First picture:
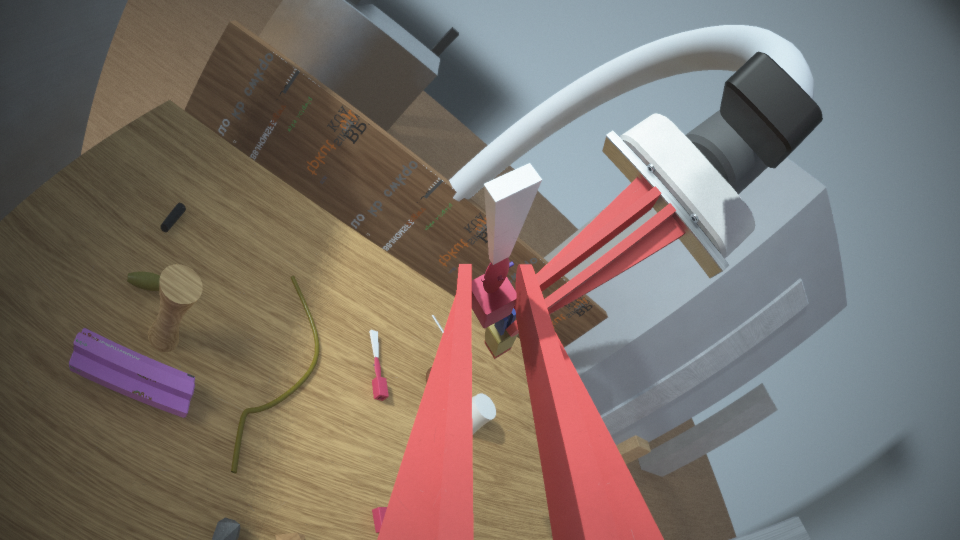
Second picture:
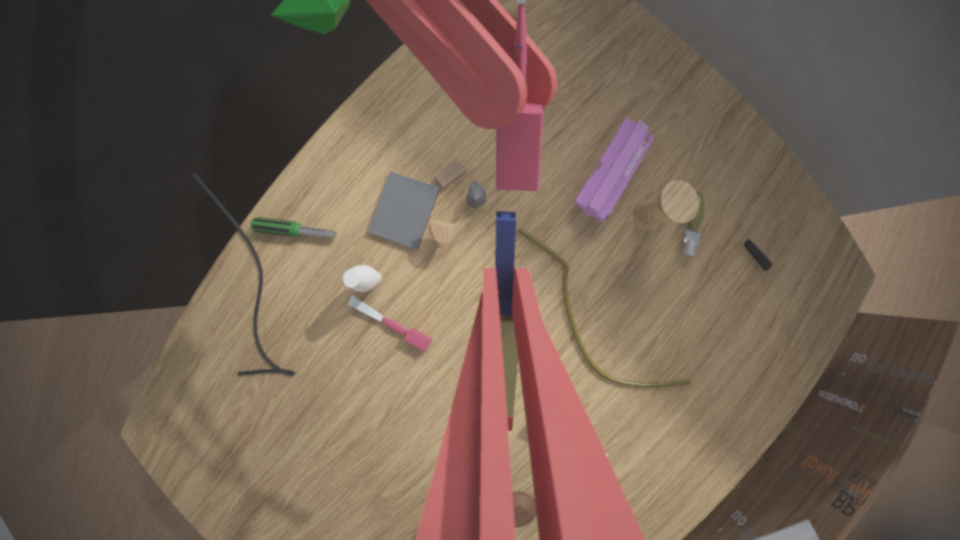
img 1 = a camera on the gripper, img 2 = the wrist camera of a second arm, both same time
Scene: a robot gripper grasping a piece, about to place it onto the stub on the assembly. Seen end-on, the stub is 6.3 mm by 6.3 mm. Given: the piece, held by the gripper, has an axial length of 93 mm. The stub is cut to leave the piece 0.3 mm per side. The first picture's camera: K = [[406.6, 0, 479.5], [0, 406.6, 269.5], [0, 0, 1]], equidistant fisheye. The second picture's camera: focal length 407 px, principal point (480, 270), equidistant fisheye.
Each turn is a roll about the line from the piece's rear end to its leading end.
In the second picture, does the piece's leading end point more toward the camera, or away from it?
Away
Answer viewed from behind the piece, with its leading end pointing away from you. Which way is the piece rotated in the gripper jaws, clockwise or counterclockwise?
Counterclockwise
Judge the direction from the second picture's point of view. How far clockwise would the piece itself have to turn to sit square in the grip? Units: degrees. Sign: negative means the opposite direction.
29
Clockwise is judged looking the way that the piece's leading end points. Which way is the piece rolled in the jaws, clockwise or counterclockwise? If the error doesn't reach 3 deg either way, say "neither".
Counterclockwise
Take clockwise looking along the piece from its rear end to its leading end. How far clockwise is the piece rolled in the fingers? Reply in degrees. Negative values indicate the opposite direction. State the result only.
-29
